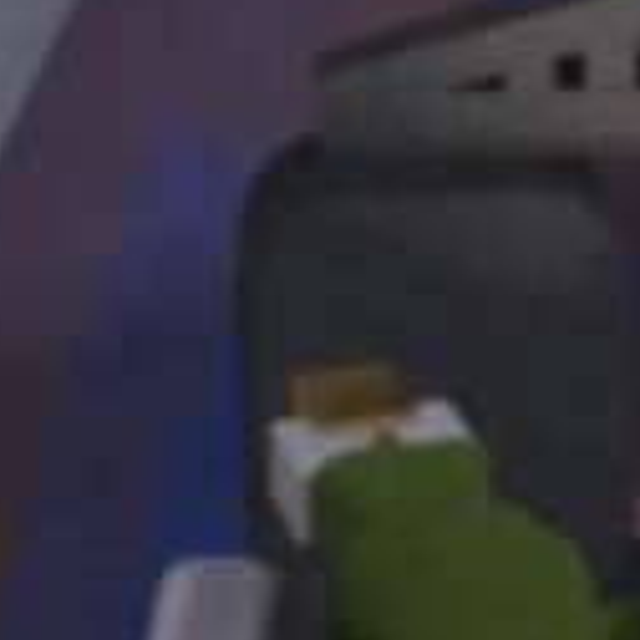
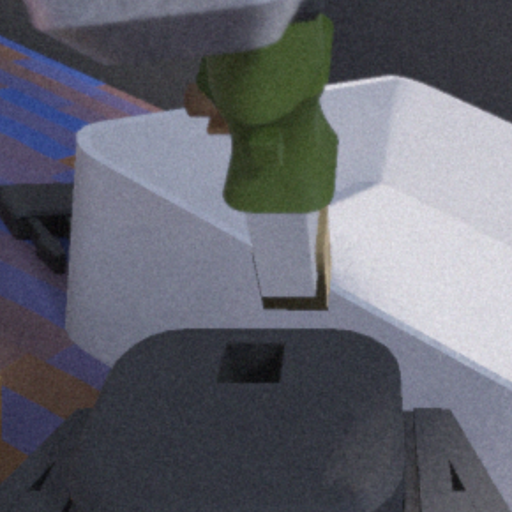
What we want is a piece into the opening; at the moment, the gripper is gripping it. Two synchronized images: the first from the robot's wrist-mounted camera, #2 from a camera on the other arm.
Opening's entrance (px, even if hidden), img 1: x=342, y=432
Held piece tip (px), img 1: x=339, y=413
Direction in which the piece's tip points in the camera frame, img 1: [-0.32, -0.26, 0.91]
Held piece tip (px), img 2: x=298, y=287
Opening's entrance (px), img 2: x=251, y=361
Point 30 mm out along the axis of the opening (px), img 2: x=208, y=90
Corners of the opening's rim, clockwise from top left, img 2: x=226, y=342, x=284, y=342, x=278, y=382, x=216, y=382
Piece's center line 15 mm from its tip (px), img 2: x=283, y=168
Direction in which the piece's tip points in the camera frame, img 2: [0.00, 0.58, 0.81]
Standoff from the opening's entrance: 10 mm
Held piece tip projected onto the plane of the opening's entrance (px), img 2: x=305, y=360
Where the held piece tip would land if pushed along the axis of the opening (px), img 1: x=337, y=352

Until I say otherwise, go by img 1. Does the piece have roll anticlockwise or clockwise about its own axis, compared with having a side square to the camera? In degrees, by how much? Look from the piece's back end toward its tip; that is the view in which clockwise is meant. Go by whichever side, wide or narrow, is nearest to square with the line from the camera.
Clockwise, 27°

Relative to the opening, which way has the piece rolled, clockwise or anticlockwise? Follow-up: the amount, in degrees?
Clockwise, 1°

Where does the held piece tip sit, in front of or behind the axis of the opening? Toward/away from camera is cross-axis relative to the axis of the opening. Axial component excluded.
In front

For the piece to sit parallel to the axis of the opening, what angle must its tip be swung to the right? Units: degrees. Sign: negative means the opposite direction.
13

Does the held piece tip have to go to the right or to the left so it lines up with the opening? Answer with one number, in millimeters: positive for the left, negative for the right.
0
